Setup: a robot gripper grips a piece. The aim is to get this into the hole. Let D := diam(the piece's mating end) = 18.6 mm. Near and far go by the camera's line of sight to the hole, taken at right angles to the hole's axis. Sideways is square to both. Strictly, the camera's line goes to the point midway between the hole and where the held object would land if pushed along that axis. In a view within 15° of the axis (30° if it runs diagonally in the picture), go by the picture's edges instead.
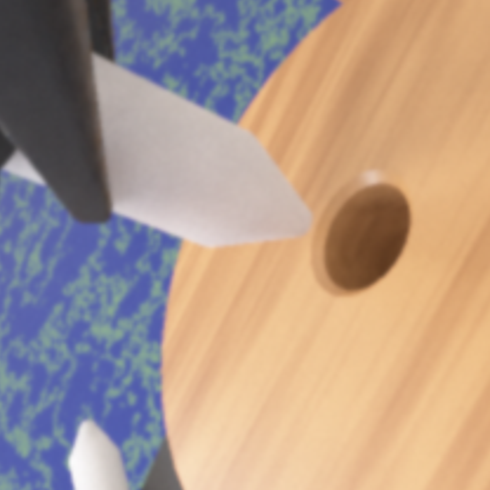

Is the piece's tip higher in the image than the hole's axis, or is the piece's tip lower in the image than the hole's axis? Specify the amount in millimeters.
lower, 3.1 mm
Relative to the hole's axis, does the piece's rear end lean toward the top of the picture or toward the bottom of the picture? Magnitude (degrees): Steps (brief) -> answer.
Tip at [302, 223]
30 mm back along its center line: [153, 157]
If it were straight, that would be at [159, 145]
The difference has a component of 13.8 px toward the bottom of the picture
At about 7.01 px/mm, that's 13.8 / 7.01 = 2.0 mm
Its rear end leans asin(2.0 / 30) = 4° that way, so its tip points toward the top of the picture
So: down, 4°
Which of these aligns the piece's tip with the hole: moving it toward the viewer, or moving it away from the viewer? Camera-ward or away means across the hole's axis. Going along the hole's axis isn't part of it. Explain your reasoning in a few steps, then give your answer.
Tip at [302, 223], hole at [359, 233]
Gap along the axis ≈ 8.1 mm
Pushed straight in, it lands at [335, 240]
Its miss has a component of 17.8 px away from the viewer
Scale that way ≈ 3.87 px/mm
Offset = 17.8 / 3.87 = 4.6 mm
So: toward
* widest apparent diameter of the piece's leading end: 28 px
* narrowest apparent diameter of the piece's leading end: 17 px
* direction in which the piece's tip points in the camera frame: [0.73, 0.17, 0.67]
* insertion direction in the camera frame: [0.69, 0.22, 0.69]
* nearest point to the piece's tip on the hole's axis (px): [327, 214]
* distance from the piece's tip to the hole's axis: 5.5 mm
